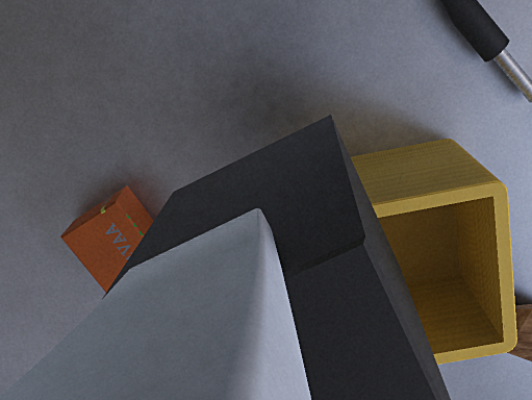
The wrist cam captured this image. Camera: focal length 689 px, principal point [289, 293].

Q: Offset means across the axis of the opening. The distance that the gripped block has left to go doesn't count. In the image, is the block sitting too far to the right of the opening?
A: No
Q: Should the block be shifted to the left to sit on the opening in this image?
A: No
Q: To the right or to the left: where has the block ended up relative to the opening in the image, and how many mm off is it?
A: To the left, 25.0 mm
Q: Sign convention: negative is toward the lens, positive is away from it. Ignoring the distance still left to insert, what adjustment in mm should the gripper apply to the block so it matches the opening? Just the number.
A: 26.1
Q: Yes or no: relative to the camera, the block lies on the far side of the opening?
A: No
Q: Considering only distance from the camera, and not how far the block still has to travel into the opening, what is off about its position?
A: It is too close to the camera
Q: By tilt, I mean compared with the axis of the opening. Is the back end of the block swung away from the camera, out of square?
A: No
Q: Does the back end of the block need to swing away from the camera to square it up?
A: Yes
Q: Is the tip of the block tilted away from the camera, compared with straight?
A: Yes
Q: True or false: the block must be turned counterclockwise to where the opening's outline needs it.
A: False
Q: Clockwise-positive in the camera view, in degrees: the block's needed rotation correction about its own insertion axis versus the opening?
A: 15°
